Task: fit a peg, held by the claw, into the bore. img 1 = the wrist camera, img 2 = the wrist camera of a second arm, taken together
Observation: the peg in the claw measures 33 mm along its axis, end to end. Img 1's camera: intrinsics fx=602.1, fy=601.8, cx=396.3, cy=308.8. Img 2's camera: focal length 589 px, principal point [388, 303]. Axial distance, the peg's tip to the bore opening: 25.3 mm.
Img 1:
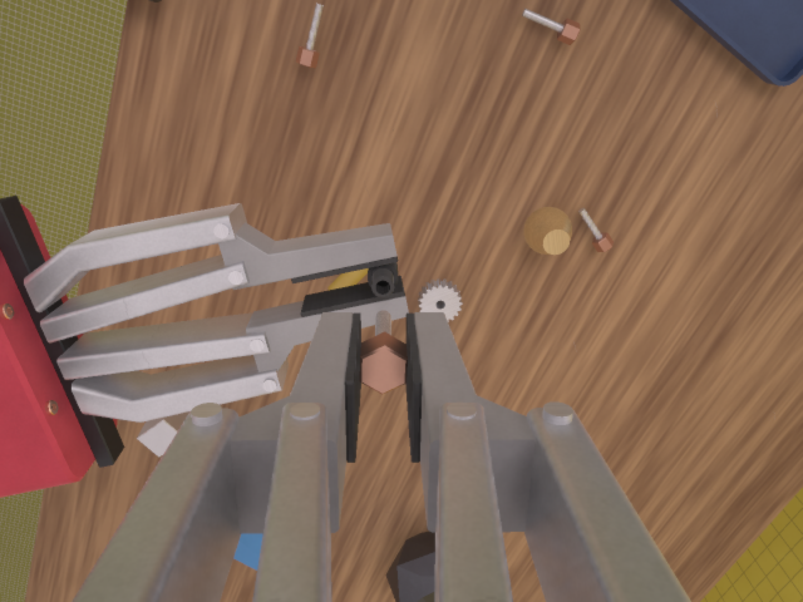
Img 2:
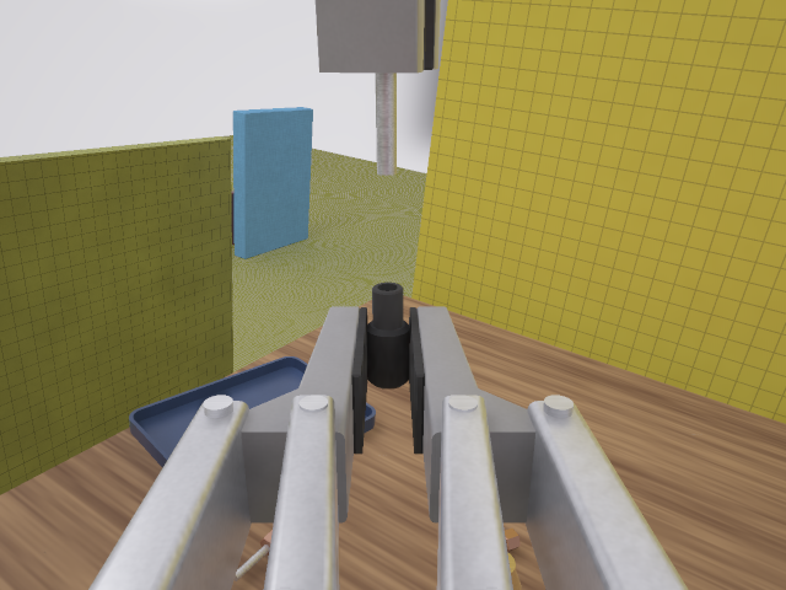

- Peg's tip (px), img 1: [383, 317]
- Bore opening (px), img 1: [382, 287]
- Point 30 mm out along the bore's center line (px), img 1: [382, 323]
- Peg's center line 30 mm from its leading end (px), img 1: [383, 366]
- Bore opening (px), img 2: [387, 287]
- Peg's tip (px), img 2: [386, 173]
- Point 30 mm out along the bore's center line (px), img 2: [386, 150]
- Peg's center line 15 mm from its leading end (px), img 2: [386, 97]
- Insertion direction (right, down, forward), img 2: [0.01, 0.92, 0.39]
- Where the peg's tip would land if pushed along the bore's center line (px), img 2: [388, 286]
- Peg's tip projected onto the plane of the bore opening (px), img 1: [383, 287]

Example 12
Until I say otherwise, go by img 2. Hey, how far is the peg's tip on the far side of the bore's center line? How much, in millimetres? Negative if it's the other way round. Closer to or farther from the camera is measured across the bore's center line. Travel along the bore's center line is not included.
0
